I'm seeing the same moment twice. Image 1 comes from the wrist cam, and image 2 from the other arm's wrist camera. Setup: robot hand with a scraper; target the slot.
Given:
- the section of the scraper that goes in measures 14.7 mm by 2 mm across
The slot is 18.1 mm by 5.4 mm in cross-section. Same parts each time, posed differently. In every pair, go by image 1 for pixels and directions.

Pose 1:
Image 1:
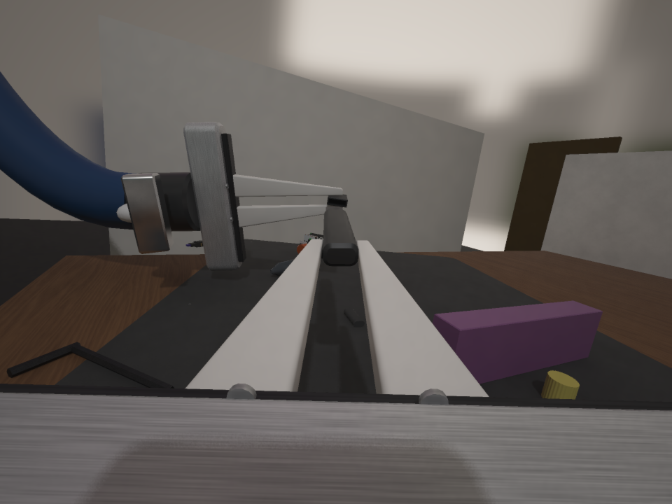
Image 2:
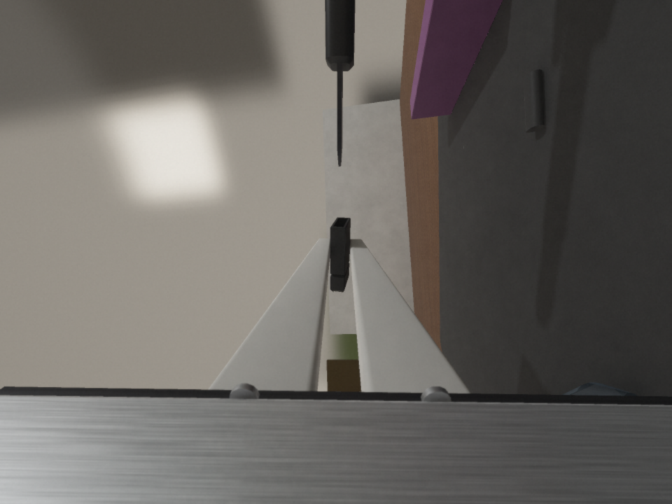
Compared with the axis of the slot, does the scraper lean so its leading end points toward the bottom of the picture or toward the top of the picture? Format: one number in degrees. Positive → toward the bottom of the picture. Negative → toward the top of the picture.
0

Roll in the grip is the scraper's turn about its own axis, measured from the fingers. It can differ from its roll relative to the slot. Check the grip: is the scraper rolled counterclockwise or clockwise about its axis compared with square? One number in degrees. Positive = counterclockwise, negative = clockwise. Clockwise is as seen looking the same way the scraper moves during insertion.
0

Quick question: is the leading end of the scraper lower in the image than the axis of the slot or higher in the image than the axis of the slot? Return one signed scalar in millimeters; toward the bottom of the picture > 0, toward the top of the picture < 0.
-1
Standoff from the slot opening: 29 mm

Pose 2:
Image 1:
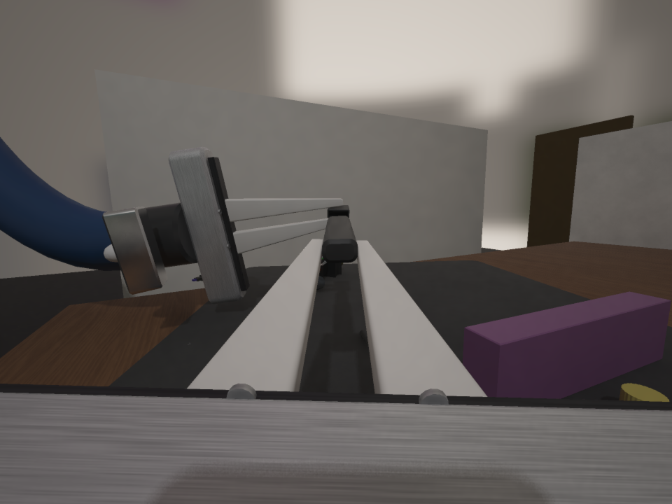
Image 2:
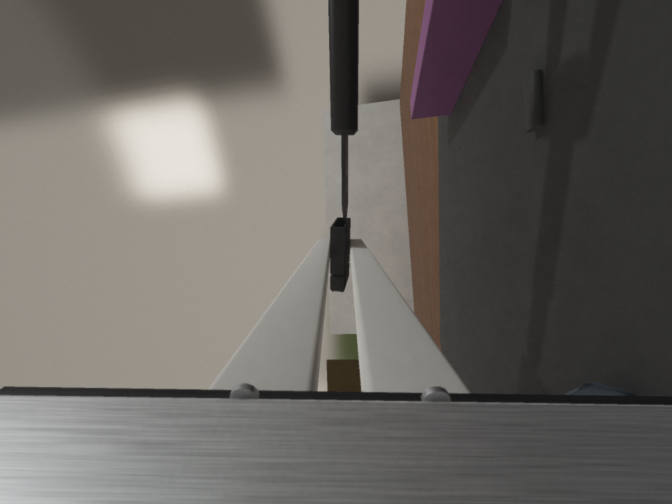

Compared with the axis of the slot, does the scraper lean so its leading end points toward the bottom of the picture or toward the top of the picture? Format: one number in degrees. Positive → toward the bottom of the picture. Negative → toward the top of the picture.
2

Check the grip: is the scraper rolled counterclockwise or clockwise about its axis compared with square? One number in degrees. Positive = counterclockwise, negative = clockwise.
4

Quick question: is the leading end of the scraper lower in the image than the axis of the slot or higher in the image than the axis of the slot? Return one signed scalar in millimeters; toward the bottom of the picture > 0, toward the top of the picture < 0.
2
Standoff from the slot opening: 1 mm

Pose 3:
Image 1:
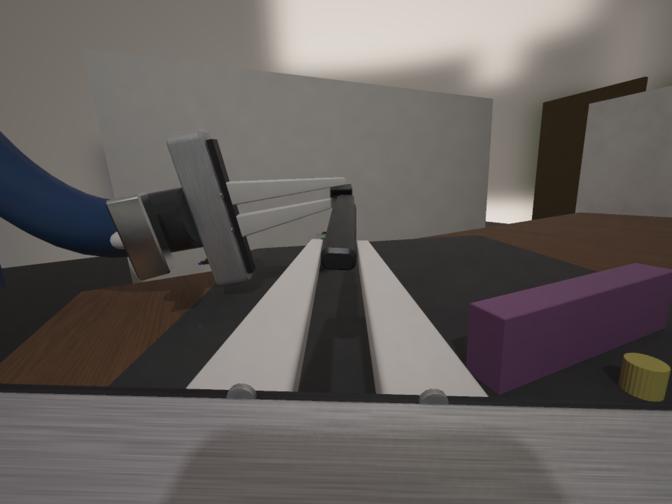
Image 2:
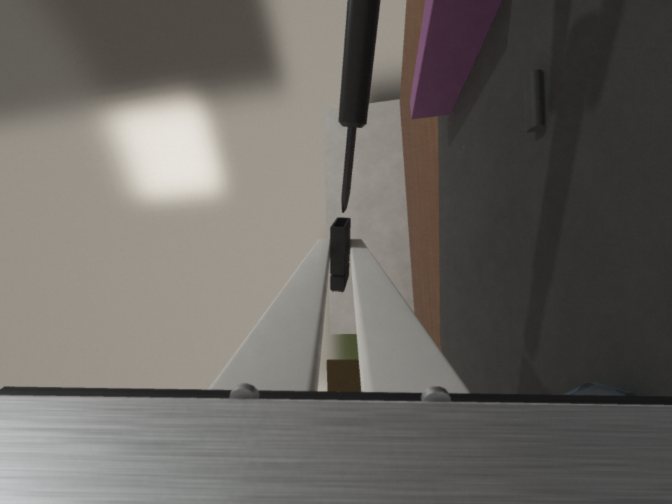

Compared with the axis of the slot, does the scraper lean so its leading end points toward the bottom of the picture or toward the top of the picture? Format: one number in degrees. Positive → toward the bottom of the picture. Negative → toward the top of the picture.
-5

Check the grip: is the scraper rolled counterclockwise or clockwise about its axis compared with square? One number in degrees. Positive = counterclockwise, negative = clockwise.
0

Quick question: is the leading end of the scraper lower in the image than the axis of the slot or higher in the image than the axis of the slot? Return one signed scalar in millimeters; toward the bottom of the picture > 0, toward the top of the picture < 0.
1
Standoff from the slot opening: 5 mm
